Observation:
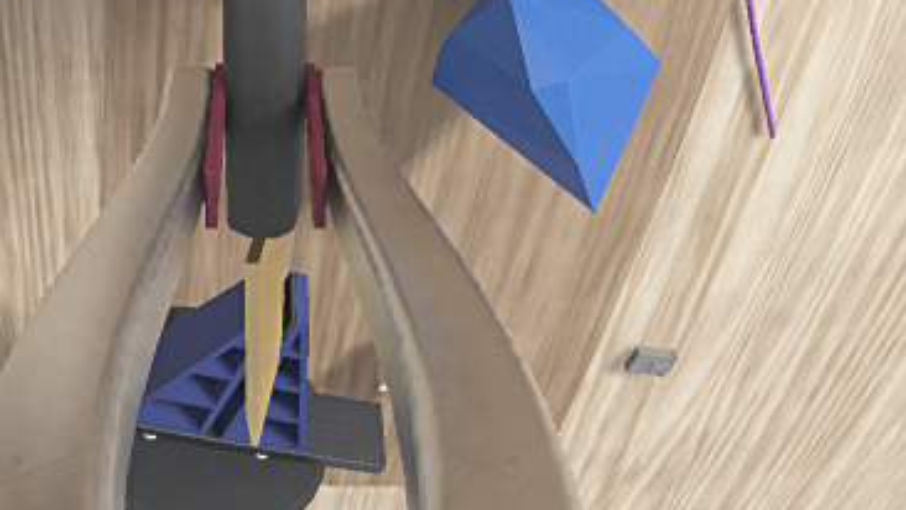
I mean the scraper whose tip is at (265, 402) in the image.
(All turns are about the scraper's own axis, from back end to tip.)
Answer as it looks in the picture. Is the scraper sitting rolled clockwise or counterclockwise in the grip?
Clockwise
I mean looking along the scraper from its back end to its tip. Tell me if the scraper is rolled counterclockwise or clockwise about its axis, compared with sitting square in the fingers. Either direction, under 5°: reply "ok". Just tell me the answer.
Clockwise
